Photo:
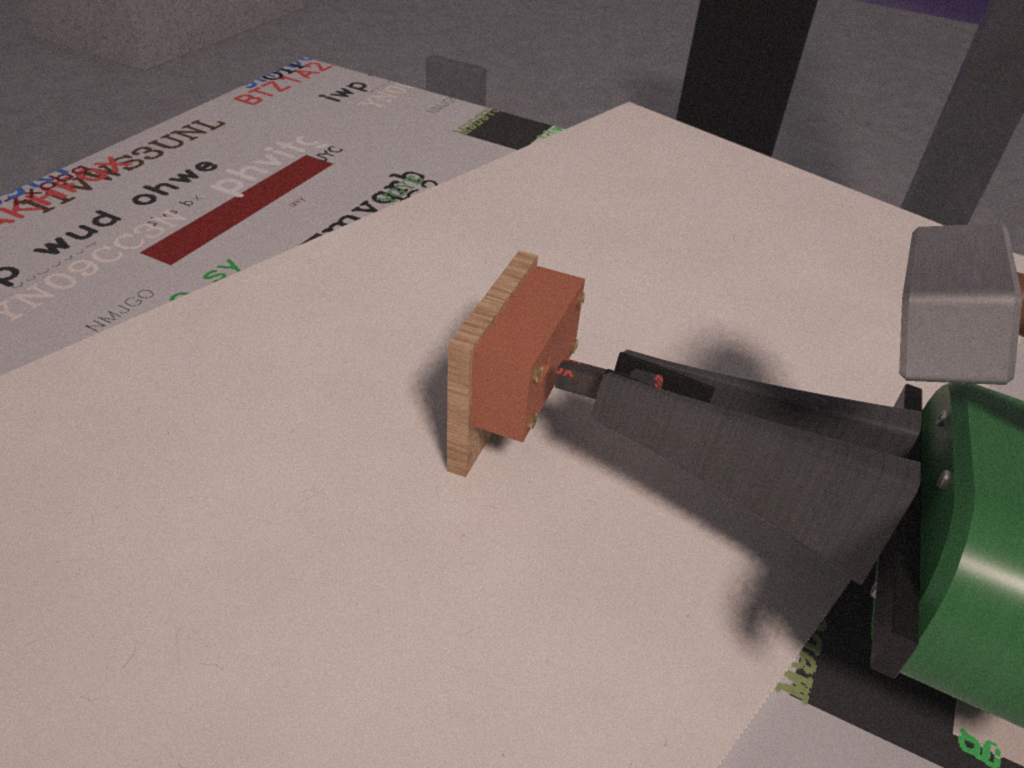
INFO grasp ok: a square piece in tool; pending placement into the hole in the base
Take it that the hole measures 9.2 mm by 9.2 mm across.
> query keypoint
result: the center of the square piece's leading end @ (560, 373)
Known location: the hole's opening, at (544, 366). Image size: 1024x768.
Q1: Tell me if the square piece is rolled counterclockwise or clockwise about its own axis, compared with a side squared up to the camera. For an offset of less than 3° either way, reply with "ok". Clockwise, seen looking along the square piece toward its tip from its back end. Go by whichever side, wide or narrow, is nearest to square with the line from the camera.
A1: Counterclockwise
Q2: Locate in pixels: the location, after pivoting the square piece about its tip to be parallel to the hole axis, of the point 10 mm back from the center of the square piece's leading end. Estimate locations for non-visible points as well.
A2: (589, 381)
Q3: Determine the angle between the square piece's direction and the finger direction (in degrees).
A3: 8°
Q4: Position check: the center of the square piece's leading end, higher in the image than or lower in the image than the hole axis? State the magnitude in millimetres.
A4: Lower, 0.6 mm
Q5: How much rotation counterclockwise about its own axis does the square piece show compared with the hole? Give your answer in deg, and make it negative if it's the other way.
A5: -11
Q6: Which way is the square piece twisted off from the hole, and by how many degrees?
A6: Clockwise, 11°
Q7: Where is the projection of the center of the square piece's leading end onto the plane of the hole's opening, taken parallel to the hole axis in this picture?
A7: (544, 368)
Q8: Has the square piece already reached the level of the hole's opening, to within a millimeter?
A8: No
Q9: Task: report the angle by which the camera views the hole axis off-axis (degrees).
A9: 78°
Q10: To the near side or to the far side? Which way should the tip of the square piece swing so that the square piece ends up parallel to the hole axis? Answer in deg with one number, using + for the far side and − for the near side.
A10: -7
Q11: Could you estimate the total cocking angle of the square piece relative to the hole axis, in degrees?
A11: 7°
